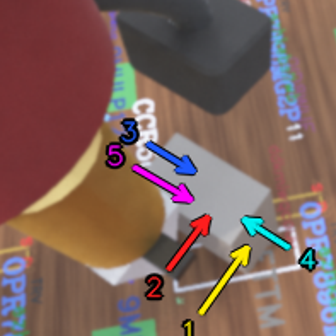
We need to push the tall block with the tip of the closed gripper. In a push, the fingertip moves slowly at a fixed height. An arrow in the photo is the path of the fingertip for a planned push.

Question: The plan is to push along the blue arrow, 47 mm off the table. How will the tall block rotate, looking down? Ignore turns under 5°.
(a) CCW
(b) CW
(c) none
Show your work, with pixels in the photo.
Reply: The push goes from (149, 144) to (193, 171).
In the photo, it goes mostly right.
The center of mass is at (214, 209). Projected to the push's height, it's at (209, 199).
The push's line passes above the center of mass.
Pushing right, above the center of mass, turns it clockwise.
Answer: b
